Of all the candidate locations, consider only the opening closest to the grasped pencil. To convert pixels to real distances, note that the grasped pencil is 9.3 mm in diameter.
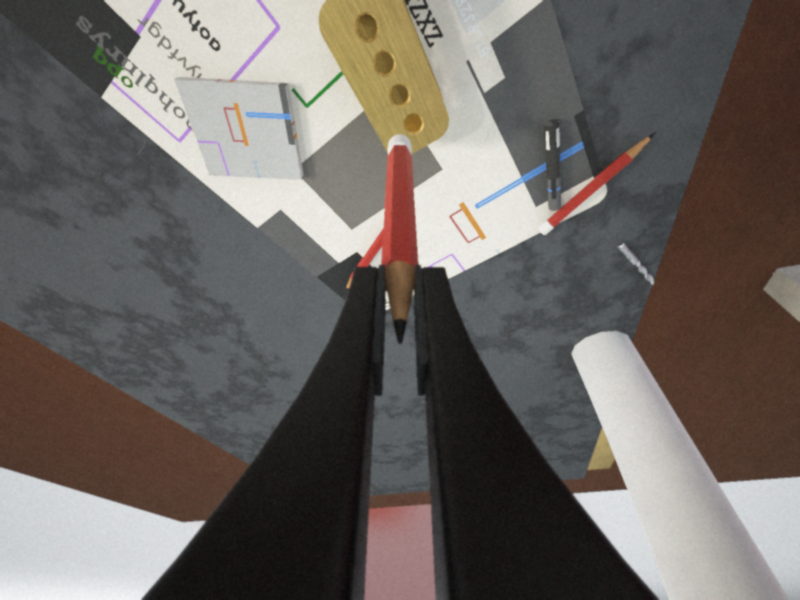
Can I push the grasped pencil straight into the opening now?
Yes. It's lined up and straight, so push it straight in.
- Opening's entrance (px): x=399, y=95
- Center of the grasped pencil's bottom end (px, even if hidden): x=399, y=145
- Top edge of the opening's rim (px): x=399, y=85
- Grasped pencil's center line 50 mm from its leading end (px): x=399, y=208
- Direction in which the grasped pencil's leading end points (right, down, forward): [0.00, -0.71, 0.71]
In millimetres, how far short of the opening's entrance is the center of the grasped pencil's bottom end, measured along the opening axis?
Can't tell exactly from nearly end-on: roughly 65 to 88 mm. A side view would settle it.
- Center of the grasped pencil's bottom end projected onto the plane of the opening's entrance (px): x=399, y=95
